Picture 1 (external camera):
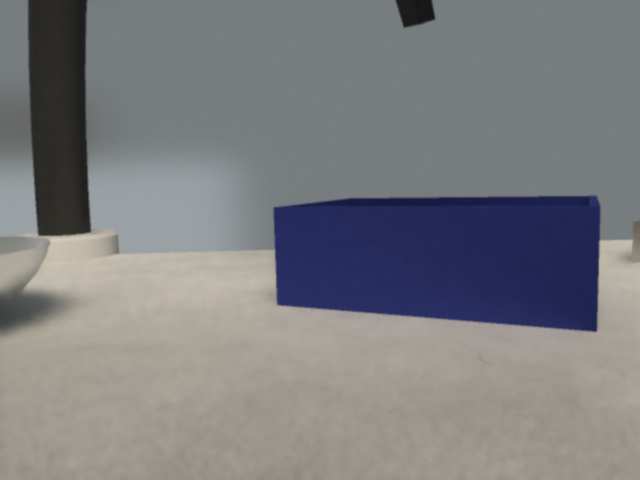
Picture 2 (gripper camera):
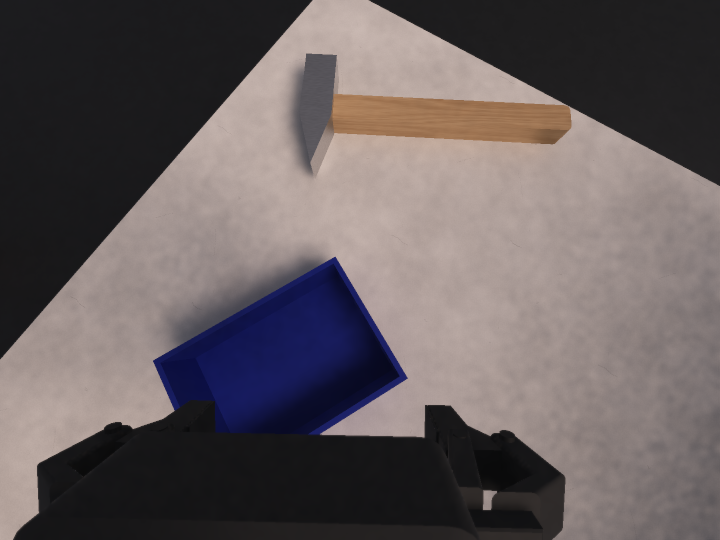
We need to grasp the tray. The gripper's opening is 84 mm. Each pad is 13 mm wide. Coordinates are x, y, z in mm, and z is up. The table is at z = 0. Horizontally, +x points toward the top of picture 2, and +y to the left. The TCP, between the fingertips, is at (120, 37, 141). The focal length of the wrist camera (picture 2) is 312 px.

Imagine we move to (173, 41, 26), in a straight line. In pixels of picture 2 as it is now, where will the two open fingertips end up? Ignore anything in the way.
(281, 307) and (387, 309)

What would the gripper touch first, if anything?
The tray

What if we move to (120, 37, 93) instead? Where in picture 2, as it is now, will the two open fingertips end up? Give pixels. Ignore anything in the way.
(254, 394) and (407, 397)

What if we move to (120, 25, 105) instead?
(270, 398) and (434, 402)

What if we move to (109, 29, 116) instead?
(252, 427) and (430, 431)

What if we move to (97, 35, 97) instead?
(252, 442) and (413, 445)
